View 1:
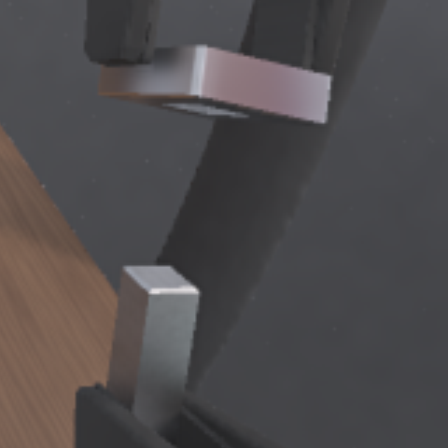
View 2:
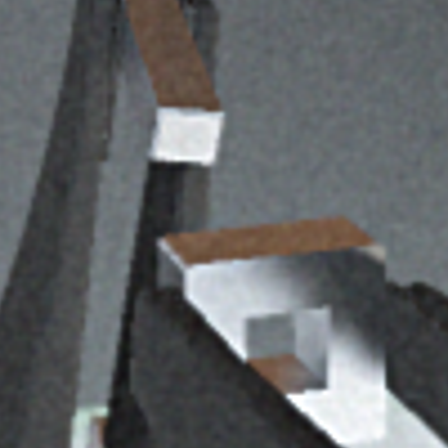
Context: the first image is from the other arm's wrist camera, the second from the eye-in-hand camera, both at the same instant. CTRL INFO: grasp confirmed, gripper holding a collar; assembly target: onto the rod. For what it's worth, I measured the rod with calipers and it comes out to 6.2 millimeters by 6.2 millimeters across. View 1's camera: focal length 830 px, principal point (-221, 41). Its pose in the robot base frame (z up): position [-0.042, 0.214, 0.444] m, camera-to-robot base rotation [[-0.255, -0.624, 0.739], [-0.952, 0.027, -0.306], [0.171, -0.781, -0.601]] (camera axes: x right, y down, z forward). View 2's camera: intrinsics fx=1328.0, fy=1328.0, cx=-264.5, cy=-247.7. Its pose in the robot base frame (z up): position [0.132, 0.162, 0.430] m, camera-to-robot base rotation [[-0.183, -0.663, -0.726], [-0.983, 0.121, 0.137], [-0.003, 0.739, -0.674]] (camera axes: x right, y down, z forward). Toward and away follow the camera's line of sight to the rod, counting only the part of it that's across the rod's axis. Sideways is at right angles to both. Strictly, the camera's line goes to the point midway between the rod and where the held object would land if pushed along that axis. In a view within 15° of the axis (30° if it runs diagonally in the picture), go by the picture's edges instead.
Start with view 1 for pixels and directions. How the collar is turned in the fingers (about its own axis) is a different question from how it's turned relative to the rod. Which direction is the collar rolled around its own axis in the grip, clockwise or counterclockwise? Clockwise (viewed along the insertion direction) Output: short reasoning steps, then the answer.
Across its leading end, its midline runs from (139, 95) to (265, 123)
Square in the fingers, that would run from (135, 95) to (270, 123)
So it's rolled about 6° counterclockwise
Answer: Counterclockwise

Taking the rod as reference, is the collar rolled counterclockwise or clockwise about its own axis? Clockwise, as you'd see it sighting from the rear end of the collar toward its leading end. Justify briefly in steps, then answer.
Across its leading end, its midline runs from (139, 95) to (265, 123)
Matched to the rod, that would run from (135, 95) to (270, 123)
So it's rolled about 6° counterclockwise
Answer: Counterclockwise

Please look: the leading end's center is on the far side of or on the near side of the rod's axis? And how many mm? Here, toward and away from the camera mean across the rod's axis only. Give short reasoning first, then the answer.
View 1: leading end at (203, 109), rod at (160, 276)
View 2: leading end at (254, 318), rod at (187, 138)
Let g be the gap along the axis, d the offset away from view 1's camera, and s the offset to the right in view 1
s ≈ 1.9 mm
In view 1 it looks 19.2 mm out along the axis: 0.91 g + 0.41 d = 19.2
In view 2 it looks 0.1 mm across the axis (right is positive): 0.86 d + 0.51 s = 0.1
Solving: g = 21.6 mm, d = -1.0 mm
Answer: Near side, 1.0 mm

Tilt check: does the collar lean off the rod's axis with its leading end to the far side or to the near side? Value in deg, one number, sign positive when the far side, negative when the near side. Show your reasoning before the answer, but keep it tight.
If it were straight, the collar would be seen about 76° from end-on
It's seen about 95° from end-on
Its rear end leans 95 - 76 = 19° to the far side, so its leading end points to the near side
Answer: -19

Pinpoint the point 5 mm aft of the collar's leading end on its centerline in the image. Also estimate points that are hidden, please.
(209, 66)

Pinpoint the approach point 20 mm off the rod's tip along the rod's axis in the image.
(183, 117)

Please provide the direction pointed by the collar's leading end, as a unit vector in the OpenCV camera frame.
[-0.19, 0.98, -0.09]

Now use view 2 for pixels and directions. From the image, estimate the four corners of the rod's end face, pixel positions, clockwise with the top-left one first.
(164, 113), (219, 118), (210, 163), (155, 158)

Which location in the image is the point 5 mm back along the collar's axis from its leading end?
(285, 351)

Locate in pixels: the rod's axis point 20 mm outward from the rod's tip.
(241, 287)

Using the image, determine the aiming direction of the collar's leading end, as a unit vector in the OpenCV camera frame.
[-0.11, -0.11, 0.99]

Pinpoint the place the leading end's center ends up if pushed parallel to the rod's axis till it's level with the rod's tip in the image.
(194, 154)

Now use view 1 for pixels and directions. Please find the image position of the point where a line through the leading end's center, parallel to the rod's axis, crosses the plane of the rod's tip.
(177, 284)
